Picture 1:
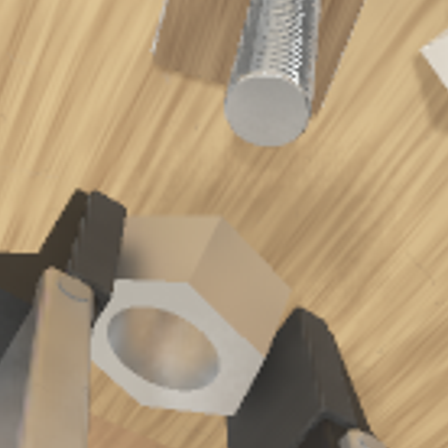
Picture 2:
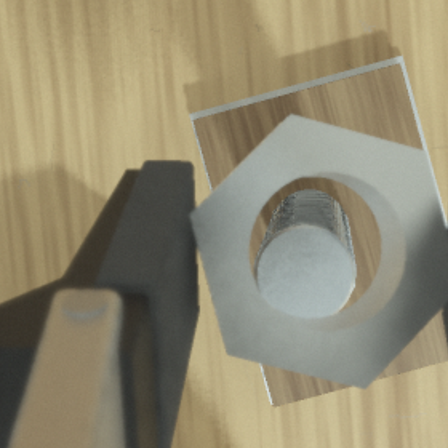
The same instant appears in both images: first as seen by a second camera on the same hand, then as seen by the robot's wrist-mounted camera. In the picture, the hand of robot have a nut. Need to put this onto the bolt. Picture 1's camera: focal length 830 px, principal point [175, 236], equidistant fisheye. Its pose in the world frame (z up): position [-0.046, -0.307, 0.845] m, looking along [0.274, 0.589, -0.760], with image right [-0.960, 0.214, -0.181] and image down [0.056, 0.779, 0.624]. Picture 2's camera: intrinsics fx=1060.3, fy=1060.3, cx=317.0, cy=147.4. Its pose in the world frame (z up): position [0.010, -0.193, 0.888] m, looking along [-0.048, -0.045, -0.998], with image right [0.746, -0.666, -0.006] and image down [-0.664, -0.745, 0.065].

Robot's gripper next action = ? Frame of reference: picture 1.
Swing the nut's rear end 10° to the right and 4° nearer to the camera, pivoting on its leading end. Move the nut 7 mm to the right and 11 mm nearer to the camera. Then push it straight on.
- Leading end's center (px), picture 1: [195, 284]
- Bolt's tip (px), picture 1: [266, 111]
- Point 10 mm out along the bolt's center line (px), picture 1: [262, 135]
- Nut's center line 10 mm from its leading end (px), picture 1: [176, 322]
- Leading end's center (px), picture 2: [312, 246]
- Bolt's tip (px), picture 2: [304, 275]
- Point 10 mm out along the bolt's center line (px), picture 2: [303, 285]
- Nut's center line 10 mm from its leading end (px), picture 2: [321, 249]
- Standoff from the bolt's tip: 46 mm
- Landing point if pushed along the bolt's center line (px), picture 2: [314, 208]
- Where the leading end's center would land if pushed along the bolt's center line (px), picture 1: [229, 147]
